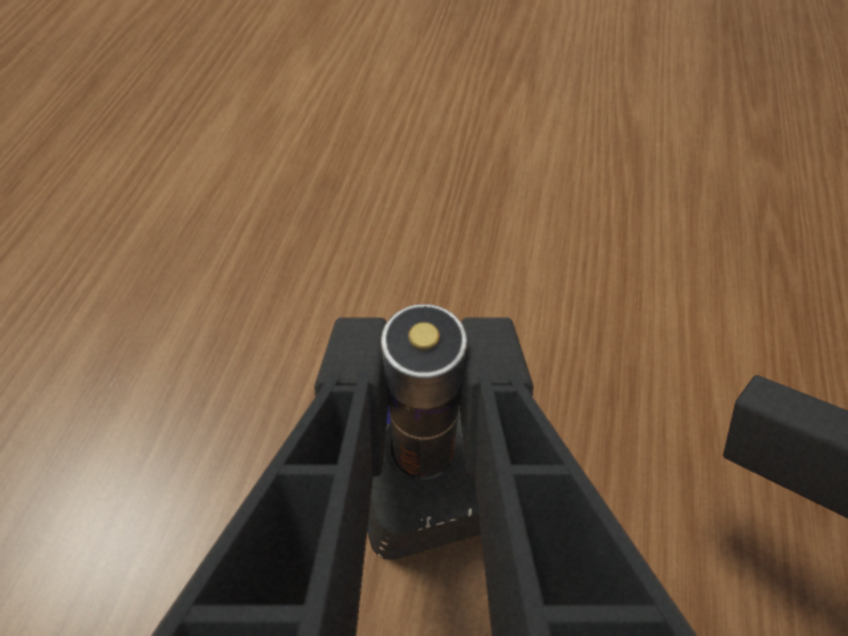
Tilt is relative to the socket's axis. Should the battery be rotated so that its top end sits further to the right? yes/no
yes
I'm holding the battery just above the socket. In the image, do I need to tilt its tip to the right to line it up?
No
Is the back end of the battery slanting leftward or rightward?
It slants leftward.
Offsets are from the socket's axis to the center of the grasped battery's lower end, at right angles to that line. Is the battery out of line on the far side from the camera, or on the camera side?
On the camera side, 2.2 mm.
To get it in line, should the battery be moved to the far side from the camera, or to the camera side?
To the far side from the camera, 2.2 mm.
